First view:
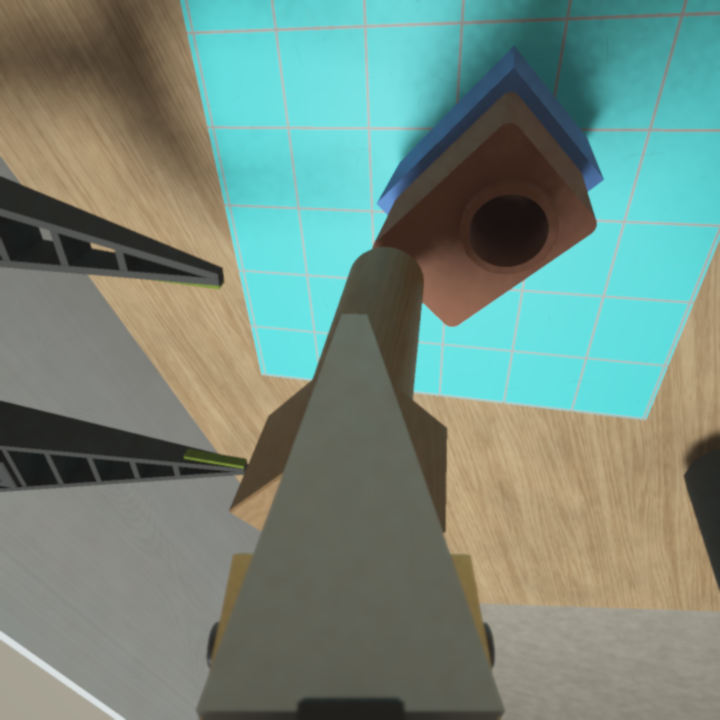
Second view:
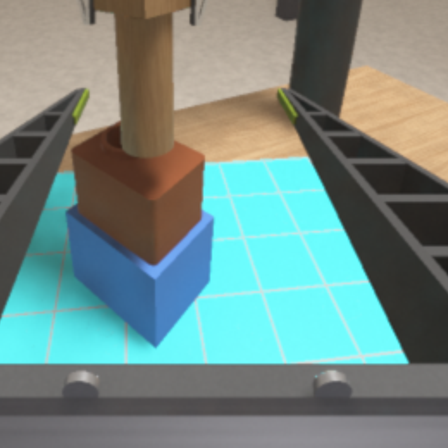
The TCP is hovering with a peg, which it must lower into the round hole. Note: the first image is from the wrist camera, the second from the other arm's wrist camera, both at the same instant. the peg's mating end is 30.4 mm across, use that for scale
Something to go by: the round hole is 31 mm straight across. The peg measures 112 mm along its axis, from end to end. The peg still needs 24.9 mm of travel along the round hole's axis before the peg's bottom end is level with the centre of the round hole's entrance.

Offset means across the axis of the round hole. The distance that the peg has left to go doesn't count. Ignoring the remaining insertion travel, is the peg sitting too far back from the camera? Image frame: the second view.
No.
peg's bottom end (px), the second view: (148, 143)
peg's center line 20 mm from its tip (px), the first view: (380, 308)
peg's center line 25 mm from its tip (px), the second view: (146, 104)
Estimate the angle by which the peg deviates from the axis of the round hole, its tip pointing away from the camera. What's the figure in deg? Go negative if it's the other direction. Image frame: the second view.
-5
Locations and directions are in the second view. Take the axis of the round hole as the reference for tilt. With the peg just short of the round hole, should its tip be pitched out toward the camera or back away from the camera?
Back away from the camera
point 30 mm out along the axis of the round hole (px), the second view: (126, 98)
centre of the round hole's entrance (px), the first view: (507, 232)
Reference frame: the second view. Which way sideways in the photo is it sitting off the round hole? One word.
right
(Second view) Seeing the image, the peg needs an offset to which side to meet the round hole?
The left
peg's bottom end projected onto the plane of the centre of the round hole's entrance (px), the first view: (396, 254)
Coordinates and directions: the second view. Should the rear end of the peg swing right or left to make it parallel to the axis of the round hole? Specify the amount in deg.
1° right
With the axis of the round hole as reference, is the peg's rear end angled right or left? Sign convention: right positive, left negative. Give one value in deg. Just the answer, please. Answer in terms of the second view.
-1
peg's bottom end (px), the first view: (385, 282)
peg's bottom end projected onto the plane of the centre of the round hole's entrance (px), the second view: (148, 177)
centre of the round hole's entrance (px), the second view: (127, 135)
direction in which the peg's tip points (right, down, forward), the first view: [0.15, -0.60, 0.78]
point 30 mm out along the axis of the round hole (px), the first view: (507, 267)
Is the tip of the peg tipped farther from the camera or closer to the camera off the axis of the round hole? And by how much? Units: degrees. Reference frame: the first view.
1° farther
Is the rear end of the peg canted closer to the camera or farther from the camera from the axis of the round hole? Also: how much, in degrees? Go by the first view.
1° closer
